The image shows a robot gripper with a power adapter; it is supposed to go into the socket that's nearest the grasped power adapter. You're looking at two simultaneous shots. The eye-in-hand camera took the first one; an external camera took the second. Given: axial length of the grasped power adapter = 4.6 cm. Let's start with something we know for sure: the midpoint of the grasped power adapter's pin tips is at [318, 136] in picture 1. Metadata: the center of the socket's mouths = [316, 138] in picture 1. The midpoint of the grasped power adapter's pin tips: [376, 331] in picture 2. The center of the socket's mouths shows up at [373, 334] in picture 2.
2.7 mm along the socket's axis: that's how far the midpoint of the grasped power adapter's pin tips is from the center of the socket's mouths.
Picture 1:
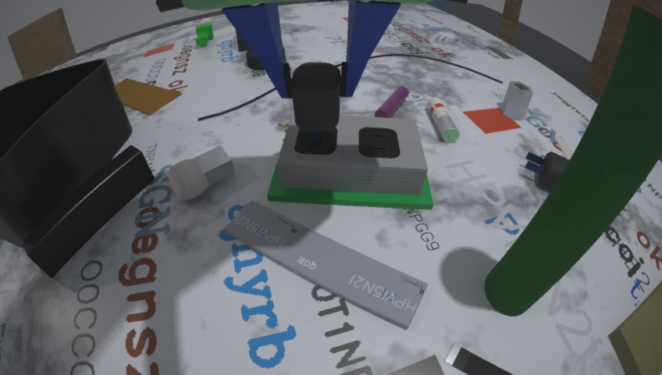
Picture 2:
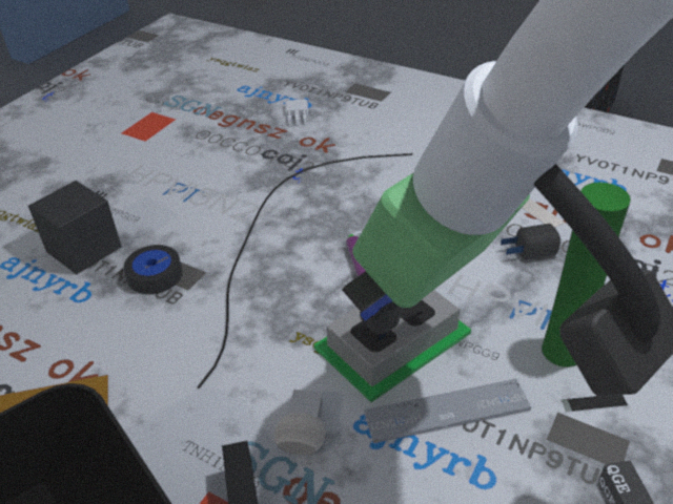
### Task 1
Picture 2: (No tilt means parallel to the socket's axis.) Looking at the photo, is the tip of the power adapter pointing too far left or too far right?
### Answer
It's pointing too far left.
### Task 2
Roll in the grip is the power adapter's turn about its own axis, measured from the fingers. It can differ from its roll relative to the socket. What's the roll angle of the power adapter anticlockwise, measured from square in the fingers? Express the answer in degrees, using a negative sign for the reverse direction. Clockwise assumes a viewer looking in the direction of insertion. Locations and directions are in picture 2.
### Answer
-5.2
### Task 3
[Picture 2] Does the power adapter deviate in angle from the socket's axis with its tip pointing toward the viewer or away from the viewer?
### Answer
away
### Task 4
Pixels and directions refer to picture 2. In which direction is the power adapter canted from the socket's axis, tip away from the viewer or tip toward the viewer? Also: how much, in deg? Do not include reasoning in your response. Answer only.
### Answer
away, 7.0 deg
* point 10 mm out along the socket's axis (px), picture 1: [316, 125]
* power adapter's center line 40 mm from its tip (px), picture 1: [316, 83]
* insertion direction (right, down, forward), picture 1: [0.00, 0.70, 0.72]
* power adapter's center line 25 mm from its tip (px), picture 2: [380, 311]
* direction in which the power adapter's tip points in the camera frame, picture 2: [-0.09, 0.65, 0.75]
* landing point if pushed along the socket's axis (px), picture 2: [376, 334]
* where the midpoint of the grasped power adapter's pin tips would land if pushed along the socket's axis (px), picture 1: [318, 140]
